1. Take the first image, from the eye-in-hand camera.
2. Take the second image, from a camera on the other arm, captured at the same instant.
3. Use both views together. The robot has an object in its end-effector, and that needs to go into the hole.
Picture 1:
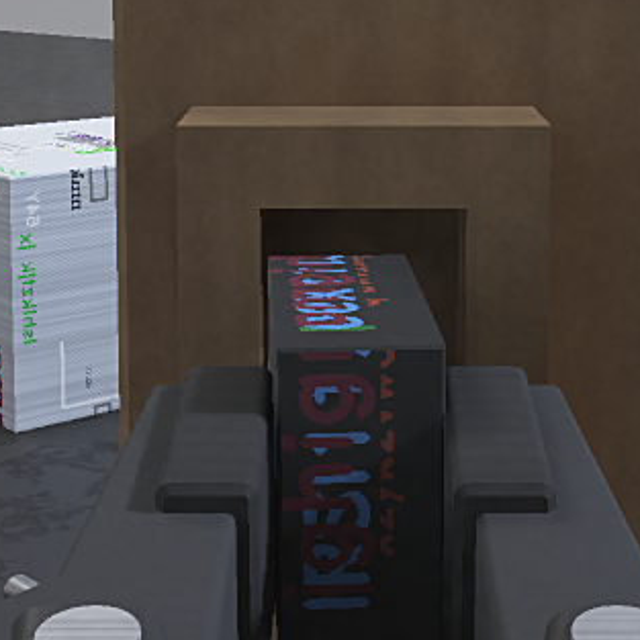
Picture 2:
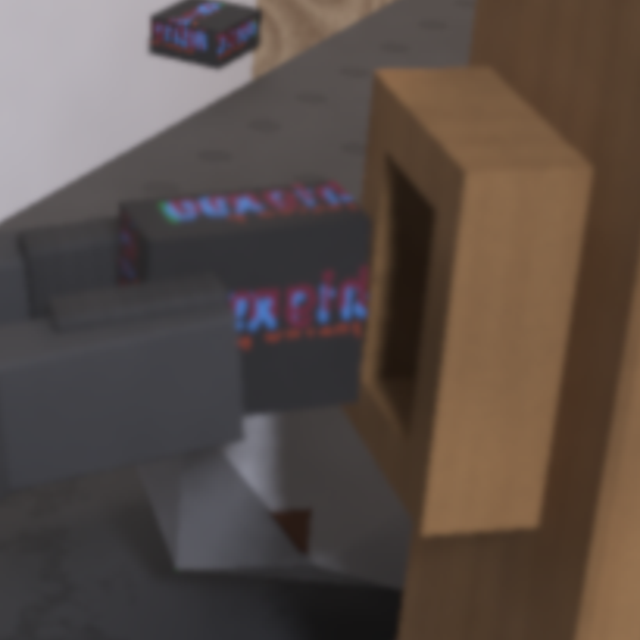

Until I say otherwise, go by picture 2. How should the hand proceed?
Swing the object's back end 4° up in the image and 3° away from the camera, pivoting on its leading end. Then guide it straight in.
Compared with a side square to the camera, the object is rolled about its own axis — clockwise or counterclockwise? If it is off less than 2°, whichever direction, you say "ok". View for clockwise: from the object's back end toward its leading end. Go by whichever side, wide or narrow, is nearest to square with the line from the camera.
clockwise
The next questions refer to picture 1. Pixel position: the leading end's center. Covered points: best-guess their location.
(336, 388)
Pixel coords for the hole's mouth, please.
(363, 374)
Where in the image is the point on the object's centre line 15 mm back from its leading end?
(352, 462)
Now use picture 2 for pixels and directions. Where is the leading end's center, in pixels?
(347, 291)
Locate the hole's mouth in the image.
(397, 300)
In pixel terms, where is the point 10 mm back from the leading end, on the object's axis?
(254, 302)
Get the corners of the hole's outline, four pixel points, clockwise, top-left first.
(386, 150), (436, 210), (408, 449), (362, 380)
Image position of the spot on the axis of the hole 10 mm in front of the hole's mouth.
(302, 305)
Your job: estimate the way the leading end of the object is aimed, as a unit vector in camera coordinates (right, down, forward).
[0.95, -0.14, 0.28]
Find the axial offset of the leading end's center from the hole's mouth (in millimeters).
4.7
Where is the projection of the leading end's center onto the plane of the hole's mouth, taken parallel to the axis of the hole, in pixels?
(391, 289)
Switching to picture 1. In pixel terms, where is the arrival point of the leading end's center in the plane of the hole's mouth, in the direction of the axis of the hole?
(337, 370)
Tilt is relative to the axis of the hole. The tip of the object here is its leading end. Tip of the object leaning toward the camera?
Yes
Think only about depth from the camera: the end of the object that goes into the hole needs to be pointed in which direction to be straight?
Away from the camera
